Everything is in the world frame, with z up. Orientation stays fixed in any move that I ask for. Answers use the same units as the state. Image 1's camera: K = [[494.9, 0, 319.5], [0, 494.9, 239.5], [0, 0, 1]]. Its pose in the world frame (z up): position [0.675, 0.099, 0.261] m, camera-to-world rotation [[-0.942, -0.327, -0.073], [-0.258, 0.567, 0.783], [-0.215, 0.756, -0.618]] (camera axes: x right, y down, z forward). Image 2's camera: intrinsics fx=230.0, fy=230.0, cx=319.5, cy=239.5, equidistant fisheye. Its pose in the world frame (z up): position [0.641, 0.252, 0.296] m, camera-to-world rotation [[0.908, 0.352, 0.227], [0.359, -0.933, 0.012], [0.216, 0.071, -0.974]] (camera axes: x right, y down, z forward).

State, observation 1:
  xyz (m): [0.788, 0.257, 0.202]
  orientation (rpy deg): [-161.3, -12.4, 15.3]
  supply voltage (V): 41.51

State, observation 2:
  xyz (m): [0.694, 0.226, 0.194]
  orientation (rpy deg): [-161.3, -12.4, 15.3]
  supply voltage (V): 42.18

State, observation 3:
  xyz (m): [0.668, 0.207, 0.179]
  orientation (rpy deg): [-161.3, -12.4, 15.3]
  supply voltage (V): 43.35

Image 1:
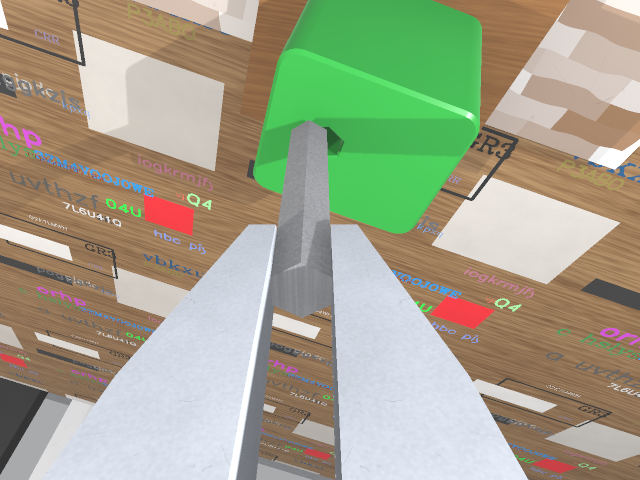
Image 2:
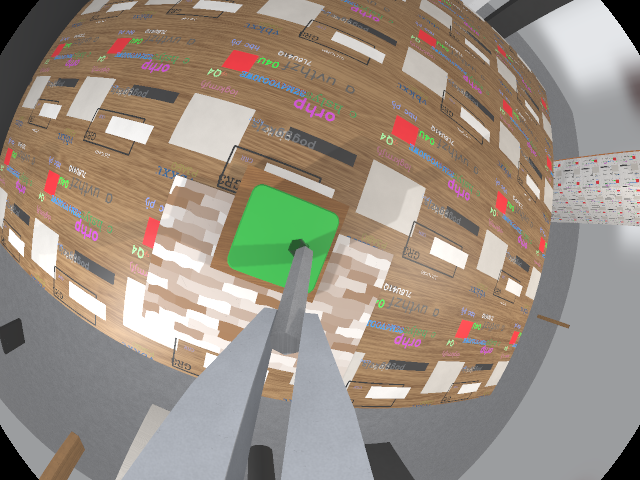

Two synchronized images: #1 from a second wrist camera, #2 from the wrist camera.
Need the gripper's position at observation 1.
[0.788, 0.257, 0.202]
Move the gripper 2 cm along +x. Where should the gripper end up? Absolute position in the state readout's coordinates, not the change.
[0.688, 0.207, 0.179]
